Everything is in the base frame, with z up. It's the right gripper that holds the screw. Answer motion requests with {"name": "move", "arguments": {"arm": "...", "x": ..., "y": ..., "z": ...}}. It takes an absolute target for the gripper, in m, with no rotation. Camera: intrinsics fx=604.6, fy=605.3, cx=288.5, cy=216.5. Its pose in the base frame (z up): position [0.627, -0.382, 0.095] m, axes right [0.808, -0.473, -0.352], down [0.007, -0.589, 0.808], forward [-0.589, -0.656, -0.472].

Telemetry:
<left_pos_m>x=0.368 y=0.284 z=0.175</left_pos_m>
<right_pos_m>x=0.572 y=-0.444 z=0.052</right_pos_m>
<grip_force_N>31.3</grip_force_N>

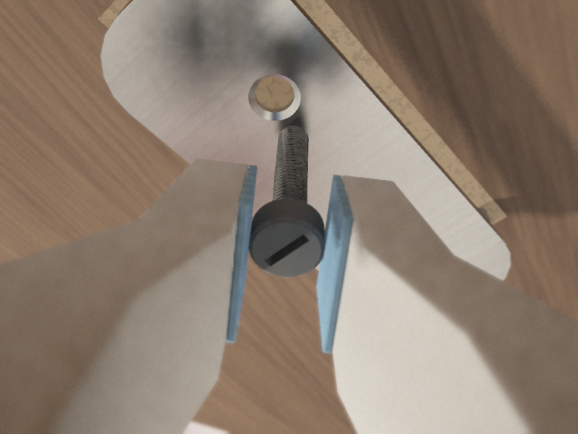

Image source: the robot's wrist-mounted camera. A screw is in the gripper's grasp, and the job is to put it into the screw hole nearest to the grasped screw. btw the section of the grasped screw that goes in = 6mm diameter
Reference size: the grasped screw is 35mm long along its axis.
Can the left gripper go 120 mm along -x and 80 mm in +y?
{"name": "move", "arguments": {"arm": "left", "x": 0.248, "y": 0.364, "z": 0.175}}
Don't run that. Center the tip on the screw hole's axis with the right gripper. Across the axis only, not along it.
{"name": "move", "arguments": {"arm": "right", "x": 0.572, "y": -0.435, "z": 0.051}}
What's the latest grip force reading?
31.3 N
